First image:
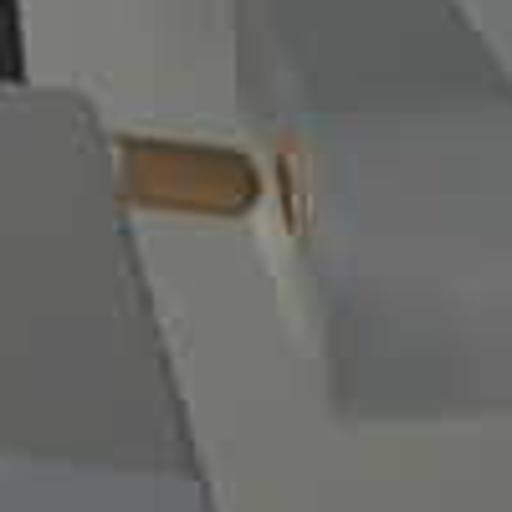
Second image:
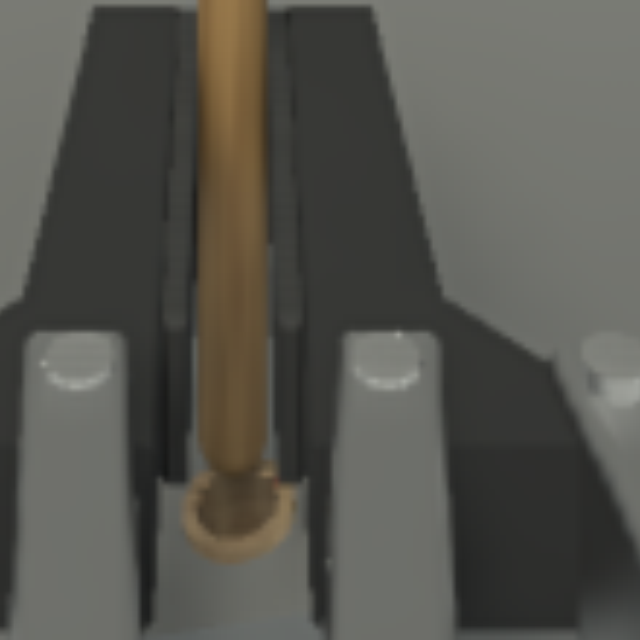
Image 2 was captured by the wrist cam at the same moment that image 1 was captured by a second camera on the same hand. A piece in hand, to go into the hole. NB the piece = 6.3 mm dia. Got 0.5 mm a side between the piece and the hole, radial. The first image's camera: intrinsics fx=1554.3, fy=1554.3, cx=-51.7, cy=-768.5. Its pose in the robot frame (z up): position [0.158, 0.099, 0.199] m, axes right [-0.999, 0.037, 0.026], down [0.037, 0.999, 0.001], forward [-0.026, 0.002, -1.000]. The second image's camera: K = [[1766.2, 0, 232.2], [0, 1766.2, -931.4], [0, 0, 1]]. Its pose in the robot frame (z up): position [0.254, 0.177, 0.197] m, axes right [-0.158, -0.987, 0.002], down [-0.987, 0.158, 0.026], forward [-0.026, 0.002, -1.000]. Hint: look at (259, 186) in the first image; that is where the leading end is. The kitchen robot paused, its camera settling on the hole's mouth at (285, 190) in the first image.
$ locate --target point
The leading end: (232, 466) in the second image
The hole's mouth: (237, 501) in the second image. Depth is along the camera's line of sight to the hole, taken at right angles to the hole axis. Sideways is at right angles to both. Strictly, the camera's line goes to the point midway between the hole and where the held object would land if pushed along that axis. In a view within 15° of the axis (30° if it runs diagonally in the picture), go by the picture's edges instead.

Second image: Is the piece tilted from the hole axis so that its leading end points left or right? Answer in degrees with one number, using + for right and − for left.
-9
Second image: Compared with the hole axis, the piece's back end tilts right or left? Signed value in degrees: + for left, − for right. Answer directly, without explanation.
-9
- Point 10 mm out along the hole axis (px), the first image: (187, 195)
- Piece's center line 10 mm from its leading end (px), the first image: (162, 174)
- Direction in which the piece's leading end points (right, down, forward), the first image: [0.99, 0.12, 0.00]
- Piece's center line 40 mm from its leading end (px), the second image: (232, 19)
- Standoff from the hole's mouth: 2.4 mm
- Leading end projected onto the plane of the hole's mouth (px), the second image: (236, 492)
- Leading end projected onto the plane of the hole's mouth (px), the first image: (283, 185)
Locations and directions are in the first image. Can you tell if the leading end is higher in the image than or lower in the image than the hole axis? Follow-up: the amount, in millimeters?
Higher, 0.5 mm
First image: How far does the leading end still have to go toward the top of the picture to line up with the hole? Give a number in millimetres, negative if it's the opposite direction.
-0.5
